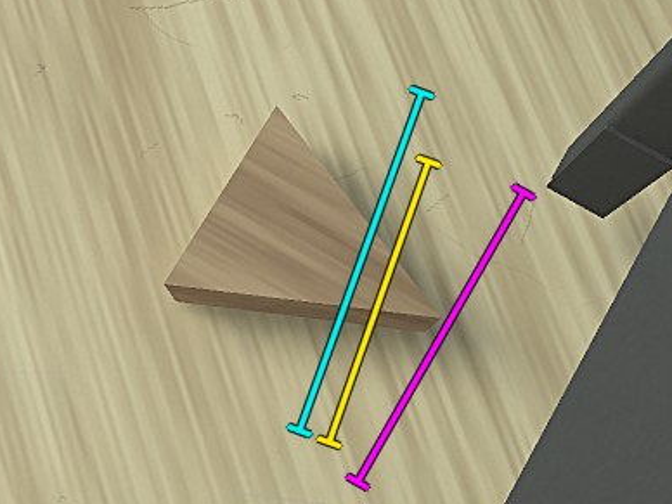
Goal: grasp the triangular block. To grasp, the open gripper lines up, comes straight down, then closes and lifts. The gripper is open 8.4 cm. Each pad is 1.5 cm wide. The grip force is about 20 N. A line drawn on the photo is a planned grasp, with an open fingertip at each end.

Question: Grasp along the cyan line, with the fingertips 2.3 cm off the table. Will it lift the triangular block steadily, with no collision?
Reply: No
